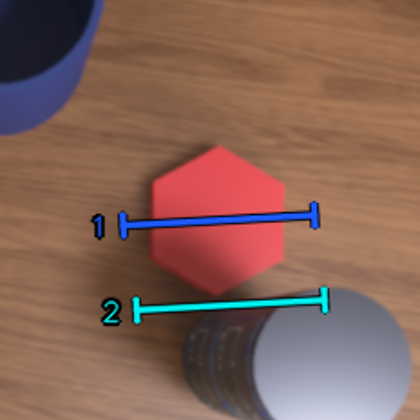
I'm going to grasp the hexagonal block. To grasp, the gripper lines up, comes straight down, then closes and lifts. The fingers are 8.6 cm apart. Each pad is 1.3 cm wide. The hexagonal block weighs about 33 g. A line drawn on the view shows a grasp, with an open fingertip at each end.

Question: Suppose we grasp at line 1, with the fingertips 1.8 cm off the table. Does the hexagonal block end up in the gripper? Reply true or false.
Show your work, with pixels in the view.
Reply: Open fingertips: (123, 225) and (314, 215)
Way in: clear.
Between the pads: nothing. They close 0.6 cm short of it.
Answer: false
